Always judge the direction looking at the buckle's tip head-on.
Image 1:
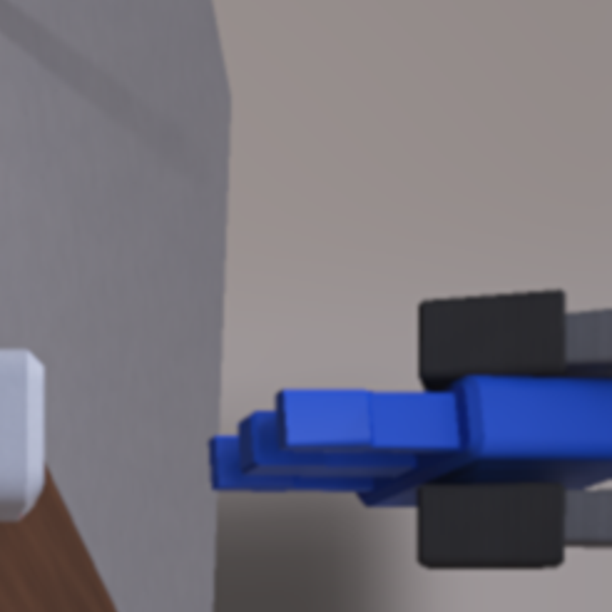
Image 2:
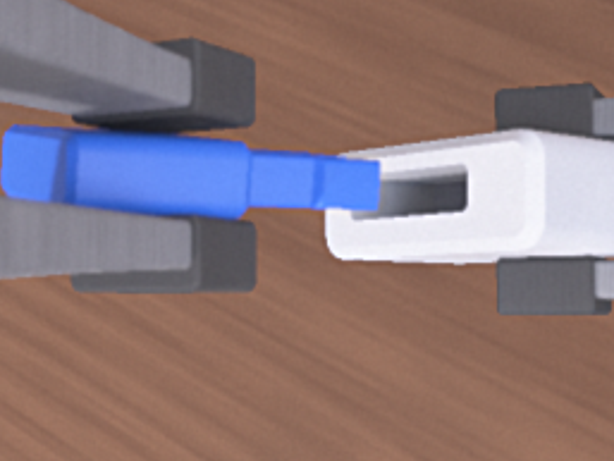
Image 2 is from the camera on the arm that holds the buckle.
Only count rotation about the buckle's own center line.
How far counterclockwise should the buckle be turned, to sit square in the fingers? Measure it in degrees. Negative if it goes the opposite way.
-10
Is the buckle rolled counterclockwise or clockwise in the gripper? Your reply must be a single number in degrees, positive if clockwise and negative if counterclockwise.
-10
